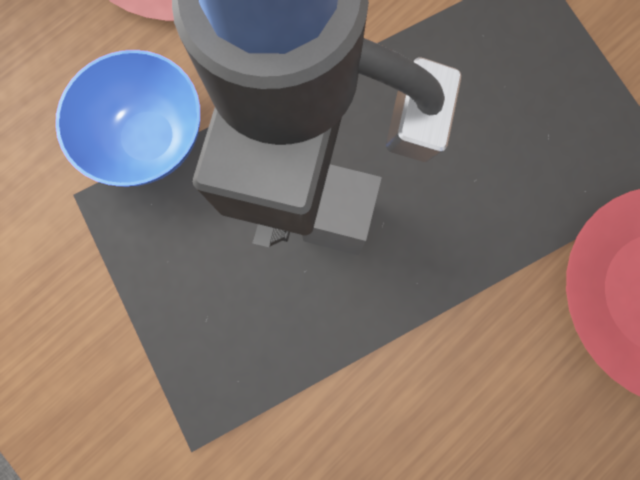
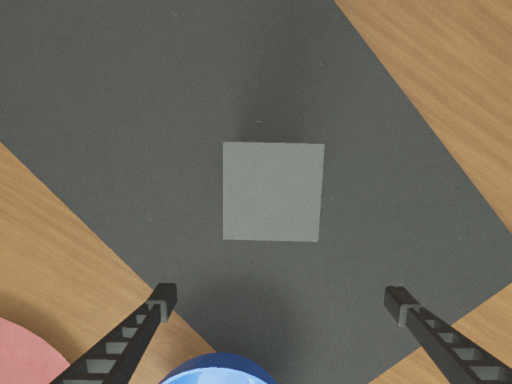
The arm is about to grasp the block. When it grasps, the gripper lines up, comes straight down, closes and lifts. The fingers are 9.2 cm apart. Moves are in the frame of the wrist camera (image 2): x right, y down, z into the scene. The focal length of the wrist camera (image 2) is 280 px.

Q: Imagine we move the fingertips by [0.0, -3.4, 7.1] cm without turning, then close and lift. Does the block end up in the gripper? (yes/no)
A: yes

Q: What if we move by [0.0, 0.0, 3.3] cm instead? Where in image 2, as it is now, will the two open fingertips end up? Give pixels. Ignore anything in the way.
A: [193, 271] and [357, 274]

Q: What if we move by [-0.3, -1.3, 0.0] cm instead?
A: [170, 264] and [377, 267]
